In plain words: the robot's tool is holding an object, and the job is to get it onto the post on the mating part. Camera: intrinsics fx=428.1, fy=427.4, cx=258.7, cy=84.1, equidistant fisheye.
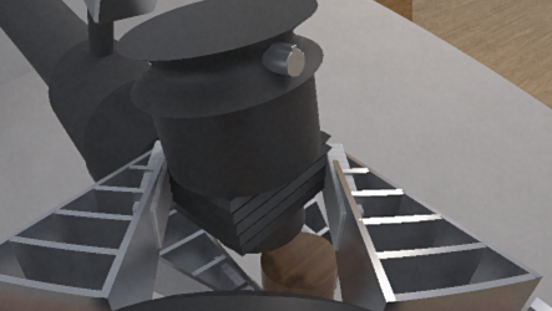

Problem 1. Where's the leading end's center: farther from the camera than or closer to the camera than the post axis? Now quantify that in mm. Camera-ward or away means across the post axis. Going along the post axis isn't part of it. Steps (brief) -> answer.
Leading end at (259, 220), post at (299, 258)
Gap along the axis ≈ 11.7 mm
Pushed straight on, it lands at (260, 245)
Its miss has a component of 14.4 px farther from the camera
Scale that way ≈ 2.2 px/mm
Offset = 14.4 / 2.2 = 6.5 mm
Answer: farther, 6.5 mm

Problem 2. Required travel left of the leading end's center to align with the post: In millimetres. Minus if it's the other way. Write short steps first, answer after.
Leading end at (259, 220), post at (299, 258)
Gap along the axis ≈ 11.7 mm
Pushed straight on, it lands at (260, 245)
Its miss has a component of 38.1 px left
Scale that way ≈ 3.05 px/mm
Offset = 38.1 / 3.05 = 12.5 mm
Answer: -12.5

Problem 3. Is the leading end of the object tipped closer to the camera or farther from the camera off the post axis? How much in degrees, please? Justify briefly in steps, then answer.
If it were straight, the object would be seen about 47° from end-on
It's seen about 47° from end-on
Its tail end leans 47 - 47 = 0°
Answer: 0 deg

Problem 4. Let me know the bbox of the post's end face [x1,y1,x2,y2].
[260, 231, 338, 288]

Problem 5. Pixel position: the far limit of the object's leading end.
(259, 191)

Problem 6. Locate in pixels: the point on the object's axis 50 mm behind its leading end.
(229, 78)

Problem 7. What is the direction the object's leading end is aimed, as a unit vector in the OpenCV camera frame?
[0.15, 0.89, 0.42]

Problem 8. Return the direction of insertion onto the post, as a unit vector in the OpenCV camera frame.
[0.05, 0.90, 0.42]

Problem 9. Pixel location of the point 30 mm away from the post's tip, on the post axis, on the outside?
(300, 188)

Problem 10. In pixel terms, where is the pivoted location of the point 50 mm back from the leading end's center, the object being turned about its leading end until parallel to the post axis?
(250, 76)
